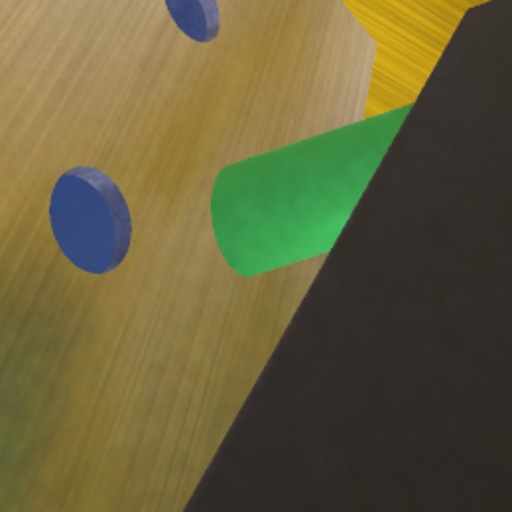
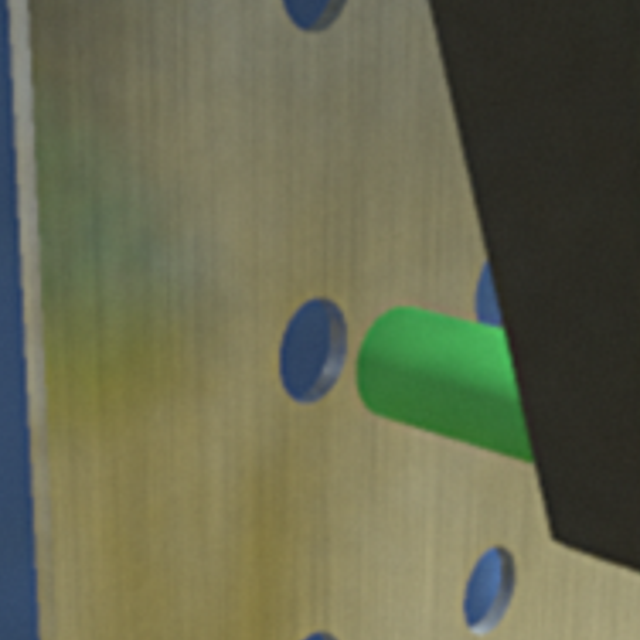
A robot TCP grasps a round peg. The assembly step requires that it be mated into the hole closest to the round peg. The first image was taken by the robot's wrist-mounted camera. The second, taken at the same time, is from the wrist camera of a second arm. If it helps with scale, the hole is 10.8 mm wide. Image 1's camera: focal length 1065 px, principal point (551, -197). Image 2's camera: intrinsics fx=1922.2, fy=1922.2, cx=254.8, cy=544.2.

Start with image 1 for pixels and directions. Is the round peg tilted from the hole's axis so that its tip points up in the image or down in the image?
Up
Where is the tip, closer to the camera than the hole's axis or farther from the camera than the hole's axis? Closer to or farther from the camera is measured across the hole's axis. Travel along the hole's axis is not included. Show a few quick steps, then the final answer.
Image 1: tip at (241, 219), hole at (92, 218)
Image 2: tip at (397, 362), hole at (313, 350)
Let g be the gap along the axis, d the offset away from image 1's camera, and s the offset downward in image 1
s ≈ 6.5 mm
In image 1 it looks 11.8 mm out along the axis: 0.76 g + 0.64 d - 0.02 s = 11.8
In image 2 it looks -0.7 mm across the axis (down is positive): 0.97 d - 0.24 s = -0.7
Solving: g = 15.0 mm, d = 0.9 mm
=> Farther
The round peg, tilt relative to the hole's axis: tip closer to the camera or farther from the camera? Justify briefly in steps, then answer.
Tip at (241, 219)
10 mm back along its center line: (334, 188)
If it were straight, that would be at (326, 177)
The difference has a component of 3.9 px farther from the camera
At about 5.53 px/mm, that's 3.9 / 5.53 = 0.7 mm
Its rear end leans asin(0.7 / 10) = 4° that way, so its tip points closer to the camera
=> Closer
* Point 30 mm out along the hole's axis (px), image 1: (339, 93)
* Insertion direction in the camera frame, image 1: [-0.86, 0.47, 0.19]
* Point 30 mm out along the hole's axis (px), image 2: (570, 409)
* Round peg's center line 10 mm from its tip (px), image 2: (476, 384)
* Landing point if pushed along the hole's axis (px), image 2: (275, 335)
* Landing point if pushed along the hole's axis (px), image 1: (121, 277)
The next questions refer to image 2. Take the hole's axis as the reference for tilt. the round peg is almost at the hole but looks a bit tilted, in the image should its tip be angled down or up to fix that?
its tip should be angled down.
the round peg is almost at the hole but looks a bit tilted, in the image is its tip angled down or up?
its tip is angled up.
